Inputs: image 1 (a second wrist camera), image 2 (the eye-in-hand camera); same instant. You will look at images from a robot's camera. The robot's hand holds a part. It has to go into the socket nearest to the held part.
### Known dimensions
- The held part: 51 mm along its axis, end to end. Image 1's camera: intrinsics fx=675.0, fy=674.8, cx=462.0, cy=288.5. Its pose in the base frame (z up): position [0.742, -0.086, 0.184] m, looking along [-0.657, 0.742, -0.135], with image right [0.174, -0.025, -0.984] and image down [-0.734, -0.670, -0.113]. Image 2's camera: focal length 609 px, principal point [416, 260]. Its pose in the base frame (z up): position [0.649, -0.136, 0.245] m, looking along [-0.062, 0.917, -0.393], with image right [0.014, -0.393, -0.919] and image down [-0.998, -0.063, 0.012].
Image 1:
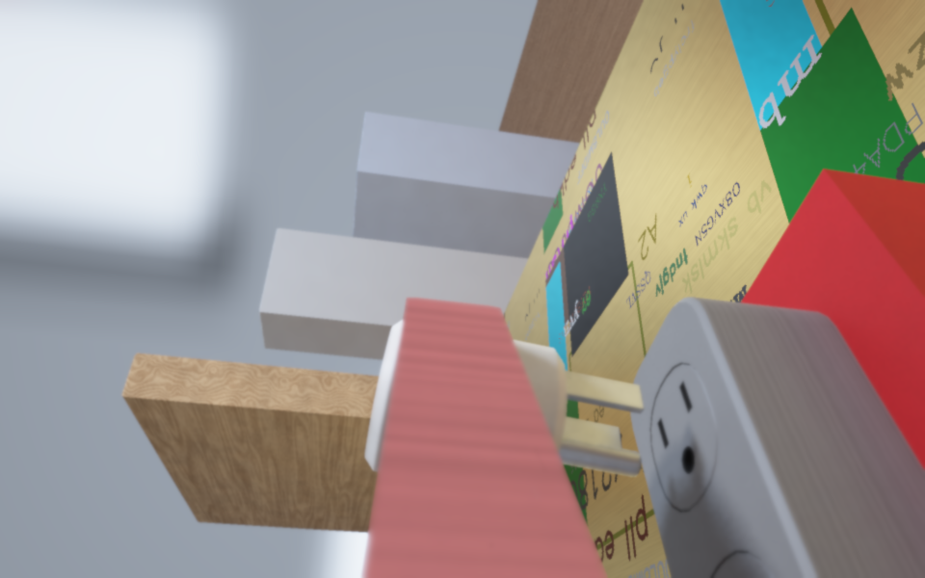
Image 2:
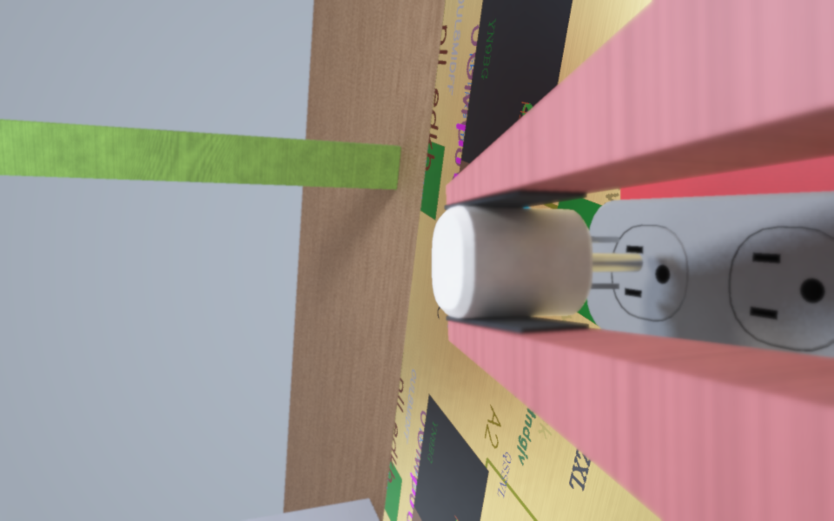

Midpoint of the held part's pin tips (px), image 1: [633, 440]
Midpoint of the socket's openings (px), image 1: [680, 435]
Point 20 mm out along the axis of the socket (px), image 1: [587, 427]
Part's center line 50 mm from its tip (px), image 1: [382, 391]
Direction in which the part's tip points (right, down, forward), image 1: [0.98, 0.20, 0.05]
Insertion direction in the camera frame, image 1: [0.98, 0.11, 0.13]
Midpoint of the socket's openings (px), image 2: [646, 272]
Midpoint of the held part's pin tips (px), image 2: [624, 262]
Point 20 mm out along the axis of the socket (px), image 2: [590, 274]
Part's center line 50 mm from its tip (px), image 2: [449, 262]
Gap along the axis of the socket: 12.4 mm
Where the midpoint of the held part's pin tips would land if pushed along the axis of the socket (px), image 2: [659, 262]
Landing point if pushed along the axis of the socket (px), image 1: [693, 445]
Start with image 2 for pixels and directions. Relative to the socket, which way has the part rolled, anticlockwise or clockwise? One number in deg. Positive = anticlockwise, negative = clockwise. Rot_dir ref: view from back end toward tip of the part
4
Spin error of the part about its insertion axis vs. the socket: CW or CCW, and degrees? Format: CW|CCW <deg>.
CCW 4
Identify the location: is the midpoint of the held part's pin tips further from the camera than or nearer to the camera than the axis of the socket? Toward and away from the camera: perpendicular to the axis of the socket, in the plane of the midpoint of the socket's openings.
Nearer
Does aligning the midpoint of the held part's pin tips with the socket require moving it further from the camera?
Yes
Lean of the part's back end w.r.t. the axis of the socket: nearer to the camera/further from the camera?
Further
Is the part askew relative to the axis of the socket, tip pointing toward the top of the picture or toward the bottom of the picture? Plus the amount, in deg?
Down, 1°
